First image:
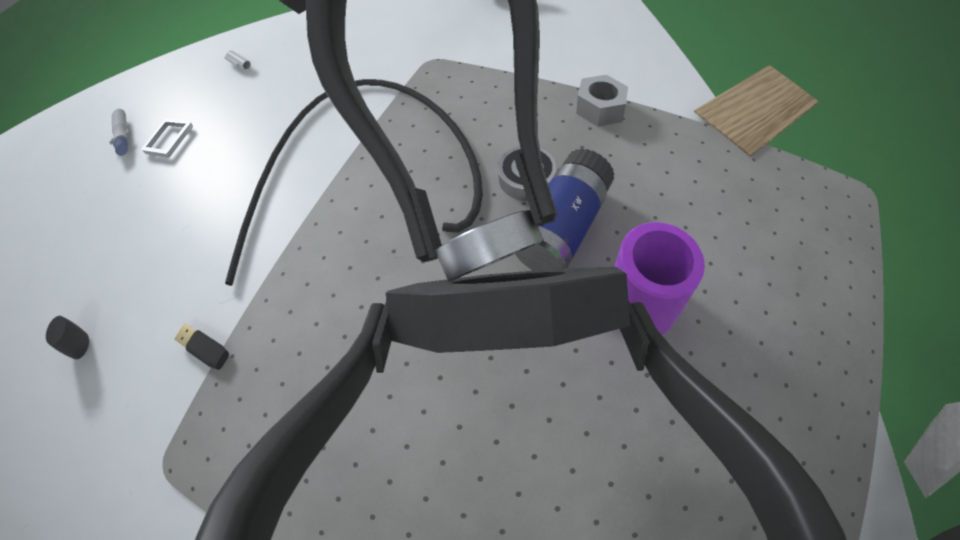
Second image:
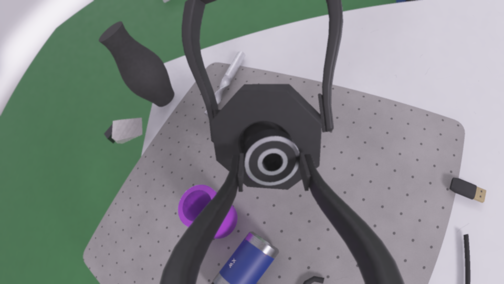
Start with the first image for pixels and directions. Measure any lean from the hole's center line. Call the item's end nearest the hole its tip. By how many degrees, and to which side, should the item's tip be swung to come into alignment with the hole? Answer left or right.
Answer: 18 degrees, left

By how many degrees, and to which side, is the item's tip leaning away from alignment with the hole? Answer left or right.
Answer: 18 degrees, right

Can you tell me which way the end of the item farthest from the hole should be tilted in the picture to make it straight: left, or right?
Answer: Right

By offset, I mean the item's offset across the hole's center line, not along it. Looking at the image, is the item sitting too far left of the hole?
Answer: Yes

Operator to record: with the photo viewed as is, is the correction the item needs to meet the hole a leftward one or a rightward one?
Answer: Rightward

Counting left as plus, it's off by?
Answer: 3.6 mm

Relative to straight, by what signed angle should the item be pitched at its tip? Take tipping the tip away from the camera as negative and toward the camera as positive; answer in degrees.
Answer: -3°

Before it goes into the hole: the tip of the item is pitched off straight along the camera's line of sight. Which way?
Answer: Toward the lens

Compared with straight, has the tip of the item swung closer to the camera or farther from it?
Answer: closer

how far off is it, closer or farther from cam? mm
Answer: farther, 2.2 mm
